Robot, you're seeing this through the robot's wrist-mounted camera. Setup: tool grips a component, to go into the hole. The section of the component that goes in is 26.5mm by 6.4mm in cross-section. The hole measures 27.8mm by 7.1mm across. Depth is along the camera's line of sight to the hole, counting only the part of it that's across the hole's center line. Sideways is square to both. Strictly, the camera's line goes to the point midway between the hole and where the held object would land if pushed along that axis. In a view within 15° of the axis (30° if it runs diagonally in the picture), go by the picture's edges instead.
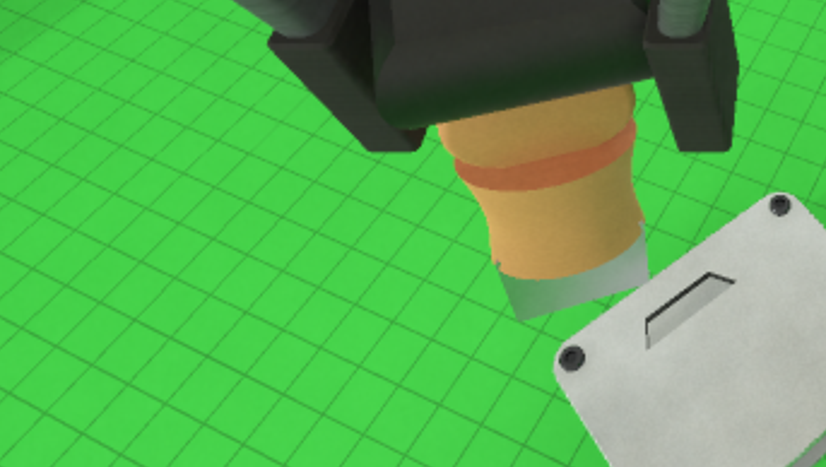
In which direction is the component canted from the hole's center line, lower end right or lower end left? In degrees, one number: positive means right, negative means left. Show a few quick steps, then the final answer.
Lower end at (582, 289)
50 mm back along its center line: (550, 153)
If it were straight, that would be at (507, 169)
The difference has a component of 46.0 px right
At about 6.72 px/mm, that's 46.0 / 6.72 = 6.8 mm
Its back end leans asin(6.8 / 50) = 8° that way, so its lower end points left
Answer: -8
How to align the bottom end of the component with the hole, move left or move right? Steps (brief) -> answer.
Lower end at (582, 289), hole at (685, 304)
Gap along the axis ≈ 36.3 mm
Pushed straight in, it lands at (618, 345)
Its miss has a component of 78.5 px left
Scale that way ≈ 4.24 px/mm
Offset = 78.5 / 4.24 = 18.5 mm
Answer: right
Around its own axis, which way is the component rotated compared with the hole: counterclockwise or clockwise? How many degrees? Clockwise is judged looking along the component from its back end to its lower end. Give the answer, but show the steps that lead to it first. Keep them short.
Across its lower end, its midline runs from (521, 307) to (641, 272)
Matched to the hole, that would run from (527, 323) to (634, 257)
So it's rolled about 18° clockwise
Answer: clockwise, 18°
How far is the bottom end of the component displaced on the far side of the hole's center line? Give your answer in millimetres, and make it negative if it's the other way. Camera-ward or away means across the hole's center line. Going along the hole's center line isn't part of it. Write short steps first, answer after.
Lower end at (582, 289), hole at (685, 304)
Gap along the axis ≈ 36.3 mm
Pushed straight in, it lands at (618, 345)
Its miss has a component of 2.6 px closer to the camera
Scale that way ≈ 3.74 px/mm
Offset = 2.6 / 3.74 = 0.7 mm
Answer: -0.7
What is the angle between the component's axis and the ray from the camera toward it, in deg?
27°
